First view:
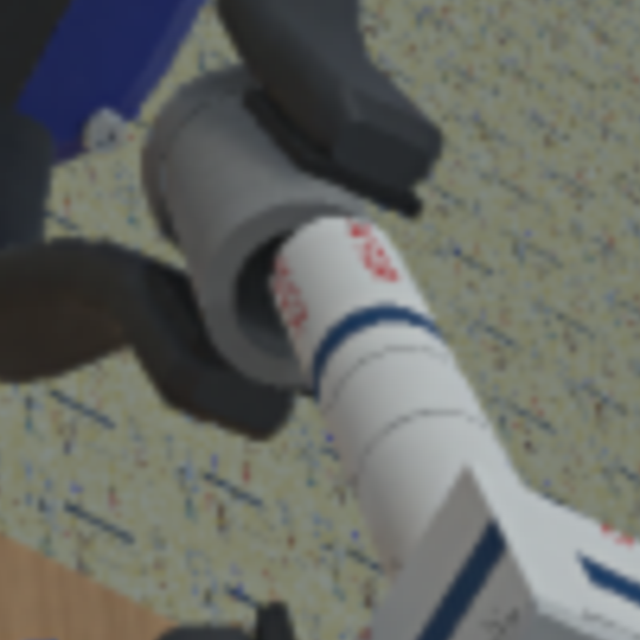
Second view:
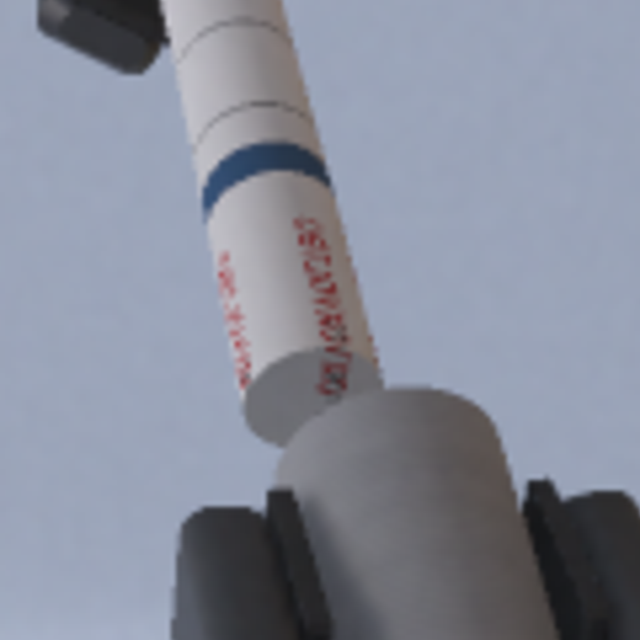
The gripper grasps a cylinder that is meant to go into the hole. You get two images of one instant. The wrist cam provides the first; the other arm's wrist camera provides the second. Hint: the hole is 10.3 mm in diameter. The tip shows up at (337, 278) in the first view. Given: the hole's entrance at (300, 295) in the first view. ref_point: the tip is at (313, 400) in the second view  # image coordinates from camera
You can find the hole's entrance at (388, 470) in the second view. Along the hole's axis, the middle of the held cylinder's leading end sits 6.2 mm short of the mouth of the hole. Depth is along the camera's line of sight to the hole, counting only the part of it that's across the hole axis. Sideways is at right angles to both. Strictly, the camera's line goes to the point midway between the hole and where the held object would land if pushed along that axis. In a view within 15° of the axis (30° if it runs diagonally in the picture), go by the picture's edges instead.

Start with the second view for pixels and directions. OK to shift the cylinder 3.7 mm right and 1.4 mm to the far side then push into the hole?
Yes. It's already straight, so go ahead.
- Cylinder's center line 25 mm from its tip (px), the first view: (400, 413)
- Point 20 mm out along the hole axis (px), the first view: (345, 399)
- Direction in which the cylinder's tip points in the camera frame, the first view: [-0.01, -0.33, 0.94]
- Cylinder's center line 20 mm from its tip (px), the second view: (269, 202)
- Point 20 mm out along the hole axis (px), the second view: (336, 262)
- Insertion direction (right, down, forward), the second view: [0.02, 0.62, -0.78]
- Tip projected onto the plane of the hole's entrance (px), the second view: (329, 469)
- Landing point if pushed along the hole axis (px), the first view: (323, 249)
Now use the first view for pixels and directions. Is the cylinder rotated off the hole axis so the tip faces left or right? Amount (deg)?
0 deg
